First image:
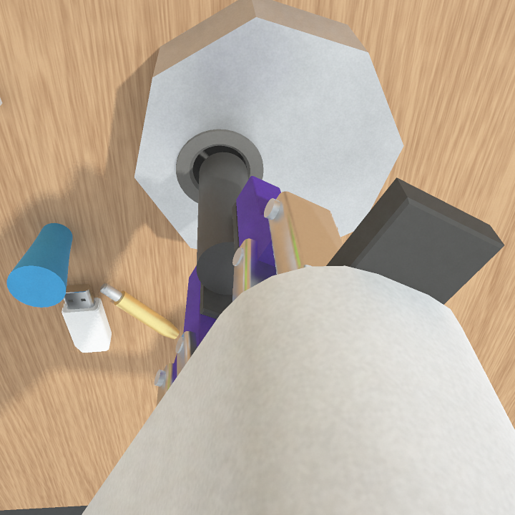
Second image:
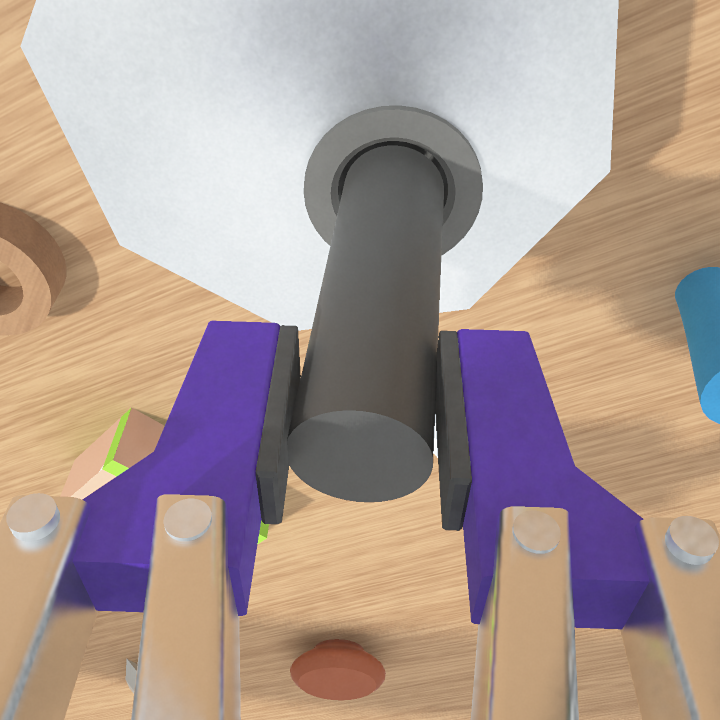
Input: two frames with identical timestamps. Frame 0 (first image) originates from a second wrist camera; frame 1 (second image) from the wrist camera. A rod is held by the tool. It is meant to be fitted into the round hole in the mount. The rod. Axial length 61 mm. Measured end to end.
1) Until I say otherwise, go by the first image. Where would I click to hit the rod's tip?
(223, 174)
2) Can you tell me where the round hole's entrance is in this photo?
(220, 171)
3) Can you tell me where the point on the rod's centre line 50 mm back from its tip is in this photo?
(227, 248)
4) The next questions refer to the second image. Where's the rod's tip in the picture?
(393, 191)
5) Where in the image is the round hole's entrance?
(392, 195)
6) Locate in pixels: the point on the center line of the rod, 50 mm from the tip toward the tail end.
(367, 395)
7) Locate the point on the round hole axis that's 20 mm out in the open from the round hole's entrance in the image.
(393, 259)
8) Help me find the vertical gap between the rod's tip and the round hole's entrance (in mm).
0.8 mm
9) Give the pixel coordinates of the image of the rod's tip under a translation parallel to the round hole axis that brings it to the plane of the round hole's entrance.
(393, 188)
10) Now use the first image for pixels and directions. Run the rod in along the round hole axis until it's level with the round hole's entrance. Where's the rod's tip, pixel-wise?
(223, 173)
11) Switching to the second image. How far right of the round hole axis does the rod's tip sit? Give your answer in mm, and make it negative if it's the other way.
0.2
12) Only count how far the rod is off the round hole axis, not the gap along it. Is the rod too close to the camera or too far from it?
Too close
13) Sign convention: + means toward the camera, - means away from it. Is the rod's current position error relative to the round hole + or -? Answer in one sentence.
The error is +.
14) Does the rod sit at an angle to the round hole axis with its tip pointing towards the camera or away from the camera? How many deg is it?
towards, 1 degree
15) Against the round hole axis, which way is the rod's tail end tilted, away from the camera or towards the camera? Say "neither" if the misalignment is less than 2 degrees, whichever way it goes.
neither
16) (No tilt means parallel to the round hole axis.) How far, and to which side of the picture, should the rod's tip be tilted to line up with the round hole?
4° to the left
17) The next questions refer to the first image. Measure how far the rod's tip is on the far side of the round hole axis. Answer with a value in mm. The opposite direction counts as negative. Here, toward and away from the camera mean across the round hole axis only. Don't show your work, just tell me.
0.8
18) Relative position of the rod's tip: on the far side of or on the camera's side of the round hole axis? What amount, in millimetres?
far side, 0.8 mm
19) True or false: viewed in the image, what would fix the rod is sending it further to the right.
False
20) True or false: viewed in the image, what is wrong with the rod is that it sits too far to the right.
True
